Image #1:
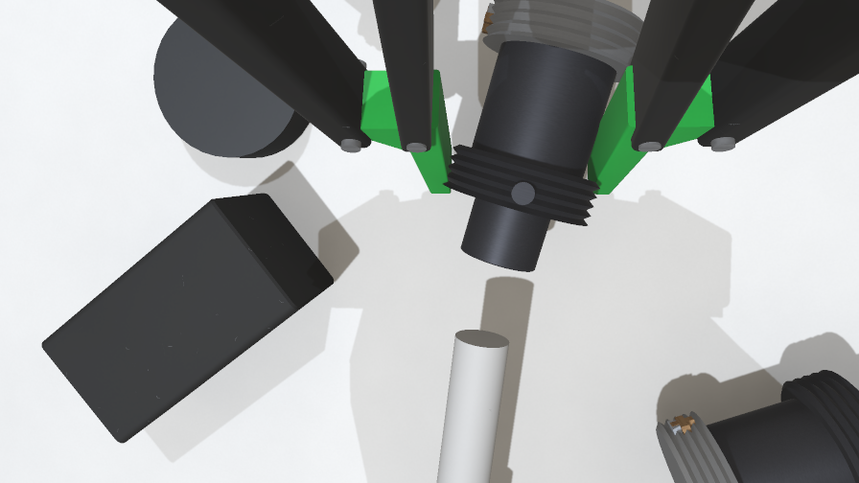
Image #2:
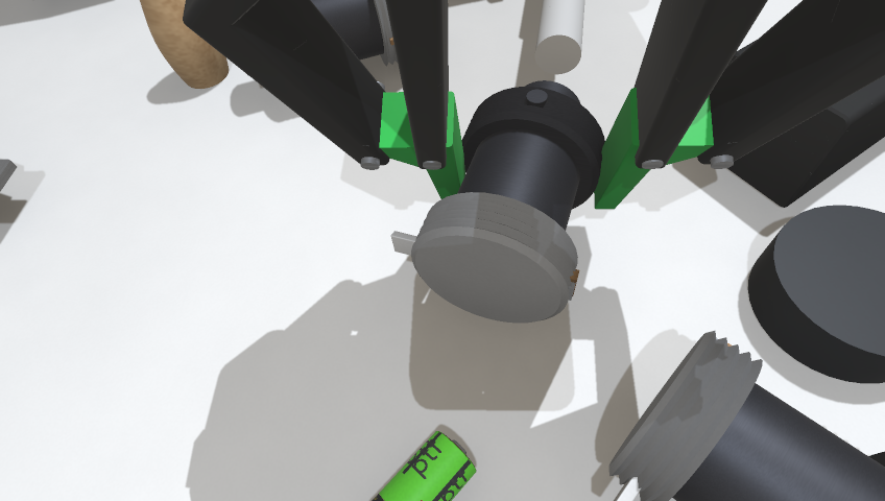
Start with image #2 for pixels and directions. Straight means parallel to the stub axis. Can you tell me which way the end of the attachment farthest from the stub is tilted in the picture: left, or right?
Left
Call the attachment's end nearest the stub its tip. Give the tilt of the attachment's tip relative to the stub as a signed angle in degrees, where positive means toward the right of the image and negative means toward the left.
+9°
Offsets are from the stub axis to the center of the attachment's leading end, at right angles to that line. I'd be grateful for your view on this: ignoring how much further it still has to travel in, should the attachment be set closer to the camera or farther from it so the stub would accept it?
closer
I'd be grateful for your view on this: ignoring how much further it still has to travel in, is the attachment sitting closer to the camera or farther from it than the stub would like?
farther
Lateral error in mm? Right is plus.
-1.4 mm
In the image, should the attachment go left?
No
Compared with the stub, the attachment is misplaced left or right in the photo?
Left
